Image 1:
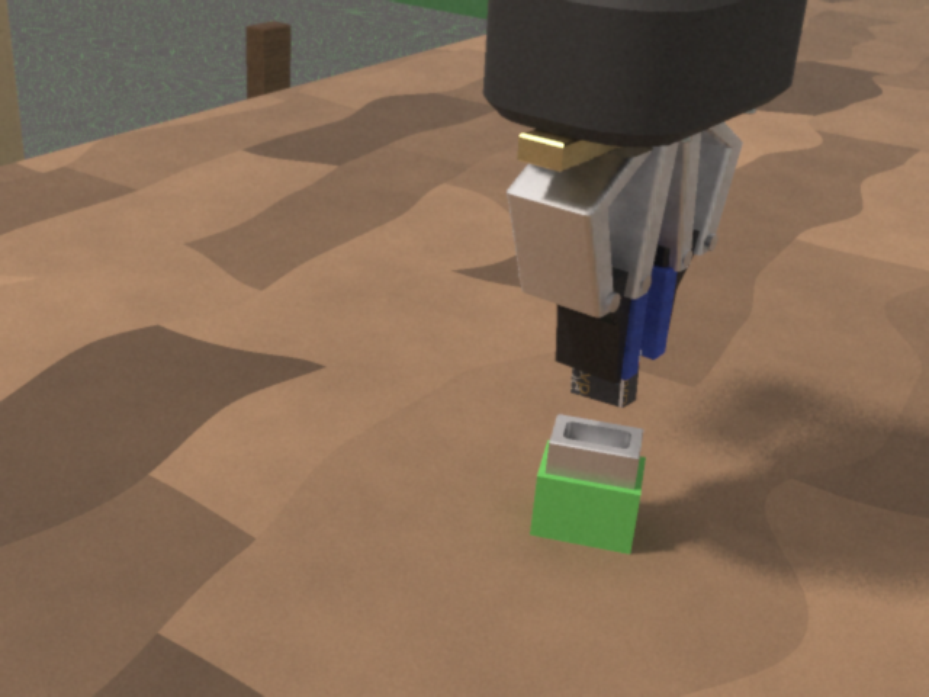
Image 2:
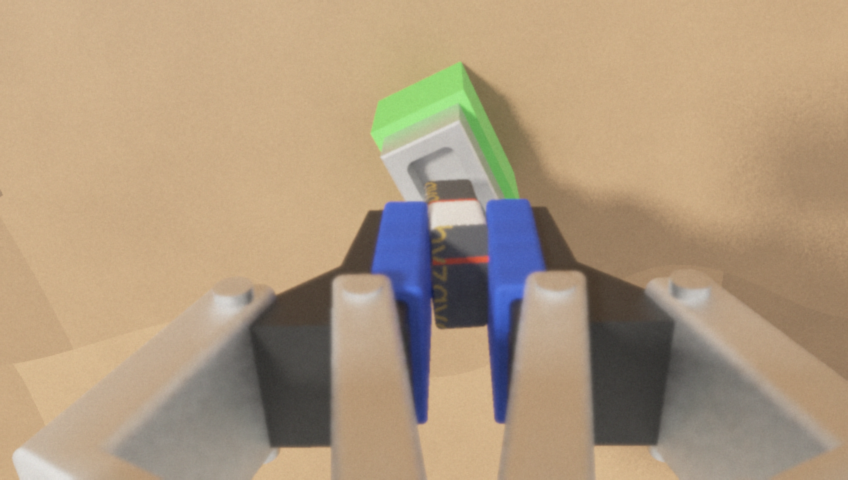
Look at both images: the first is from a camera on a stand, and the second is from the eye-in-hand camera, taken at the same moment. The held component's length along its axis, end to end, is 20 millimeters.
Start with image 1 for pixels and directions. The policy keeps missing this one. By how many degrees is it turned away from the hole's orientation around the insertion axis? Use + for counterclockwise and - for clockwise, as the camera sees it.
-24°
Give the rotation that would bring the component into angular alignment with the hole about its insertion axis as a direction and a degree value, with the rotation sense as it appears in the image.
anticlockwise 24 deg
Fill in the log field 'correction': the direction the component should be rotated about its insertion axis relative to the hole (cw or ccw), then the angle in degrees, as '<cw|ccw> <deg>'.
ccw 24
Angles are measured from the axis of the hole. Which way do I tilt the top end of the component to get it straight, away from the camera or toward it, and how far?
Toward the camera, 7 degrees
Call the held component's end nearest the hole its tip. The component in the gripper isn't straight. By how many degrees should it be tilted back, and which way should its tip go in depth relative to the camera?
7°, tip away from the camera
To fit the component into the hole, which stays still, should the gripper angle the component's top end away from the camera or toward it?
Angle the top end 7 degrees toward the camera.
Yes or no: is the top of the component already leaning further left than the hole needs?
yes
